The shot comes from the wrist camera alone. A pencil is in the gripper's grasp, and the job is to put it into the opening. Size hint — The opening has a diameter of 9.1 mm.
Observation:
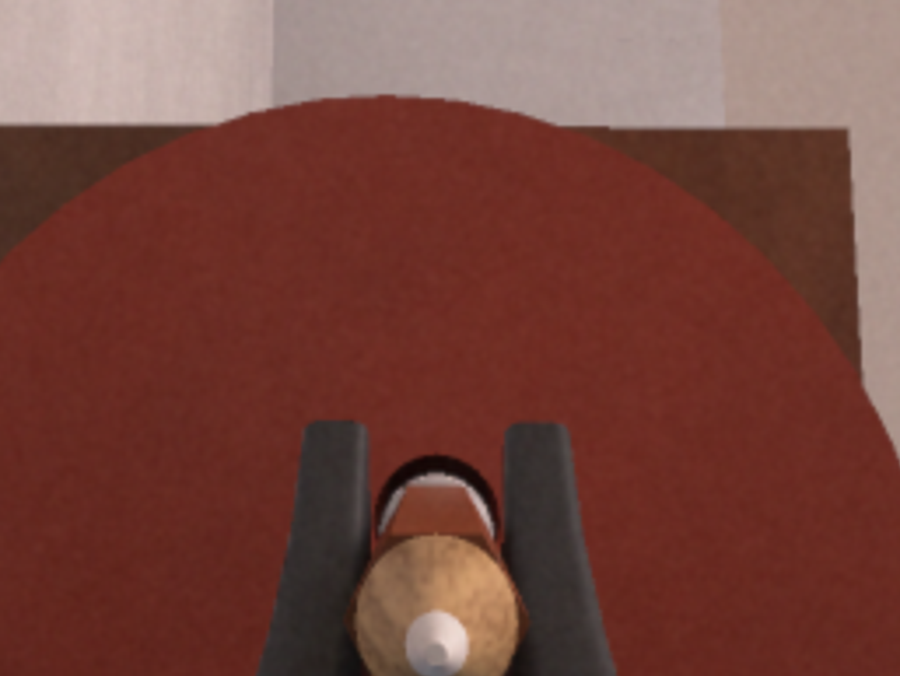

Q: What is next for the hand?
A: It's lined up and straight, so guide it straight in.
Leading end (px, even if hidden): (436, 532)
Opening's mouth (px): (436, 521)
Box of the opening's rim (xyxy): [373, 454, 499, 589]
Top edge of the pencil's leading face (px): (436, 489)
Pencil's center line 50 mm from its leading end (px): (436, 582)
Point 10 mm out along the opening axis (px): (436, 528)
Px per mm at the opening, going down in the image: 15.0
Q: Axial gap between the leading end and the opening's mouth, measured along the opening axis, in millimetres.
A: Hard to tell from nearly end-on: probably 0 to 19 mm. A look from the side would help.
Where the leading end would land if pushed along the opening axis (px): (436, 527)
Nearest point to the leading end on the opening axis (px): (436, 526)
